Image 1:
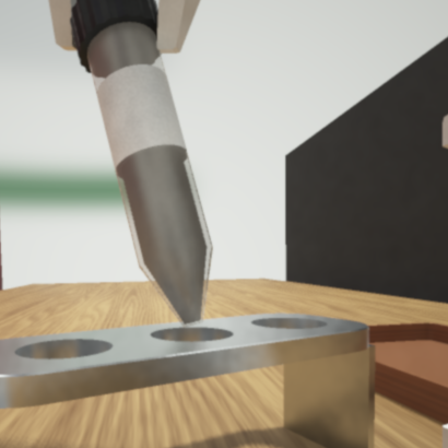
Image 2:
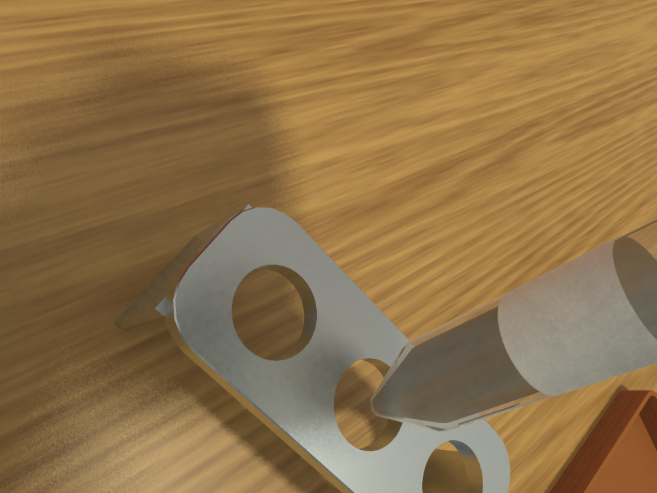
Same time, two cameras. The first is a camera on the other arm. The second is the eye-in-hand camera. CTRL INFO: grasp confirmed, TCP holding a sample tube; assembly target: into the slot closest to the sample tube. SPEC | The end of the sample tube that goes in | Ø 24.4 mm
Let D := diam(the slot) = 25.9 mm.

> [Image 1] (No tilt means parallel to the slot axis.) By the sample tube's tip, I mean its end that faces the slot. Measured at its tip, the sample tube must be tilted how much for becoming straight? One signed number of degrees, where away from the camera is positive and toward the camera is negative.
+10°
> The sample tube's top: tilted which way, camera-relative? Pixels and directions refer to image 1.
Away from the camera.
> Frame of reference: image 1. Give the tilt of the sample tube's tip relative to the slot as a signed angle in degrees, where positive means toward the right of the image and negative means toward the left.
+13°
